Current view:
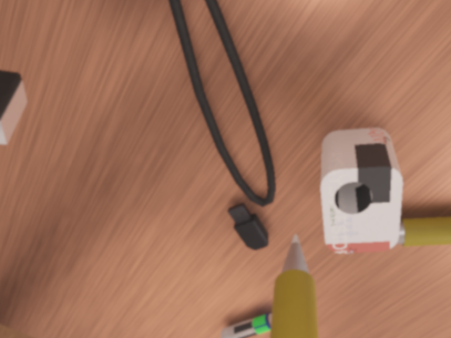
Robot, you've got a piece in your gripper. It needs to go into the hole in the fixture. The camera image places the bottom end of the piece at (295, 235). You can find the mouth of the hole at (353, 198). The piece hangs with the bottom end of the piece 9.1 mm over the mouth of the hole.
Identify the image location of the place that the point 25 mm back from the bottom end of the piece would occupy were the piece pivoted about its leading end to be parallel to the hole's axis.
(292, 267)

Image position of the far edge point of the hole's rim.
(352, 214)

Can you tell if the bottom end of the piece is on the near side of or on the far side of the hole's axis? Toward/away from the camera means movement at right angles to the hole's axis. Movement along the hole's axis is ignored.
Far side

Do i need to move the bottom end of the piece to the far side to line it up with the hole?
No

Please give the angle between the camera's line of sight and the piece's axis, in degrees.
33

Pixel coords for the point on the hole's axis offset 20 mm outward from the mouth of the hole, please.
(355, 221)

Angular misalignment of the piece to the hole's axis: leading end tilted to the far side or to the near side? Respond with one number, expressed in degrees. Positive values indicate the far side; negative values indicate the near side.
5

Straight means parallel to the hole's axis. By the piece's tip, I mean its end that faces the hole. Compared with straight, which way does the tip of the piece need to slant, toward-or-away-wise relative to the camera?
Toward the camera

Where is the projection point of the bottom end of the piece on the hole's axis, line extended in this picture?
(354, 208)

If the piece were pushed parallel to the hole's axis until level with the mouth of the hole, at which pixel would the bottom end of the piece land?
(296, 225)

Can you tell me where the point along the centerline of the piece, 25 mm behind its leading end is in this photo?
(295, 264)

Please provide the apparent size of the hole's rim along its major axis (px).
38

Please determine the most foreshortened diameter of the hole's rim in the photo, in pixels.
32

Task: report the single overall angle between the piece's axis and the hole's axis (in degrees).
6
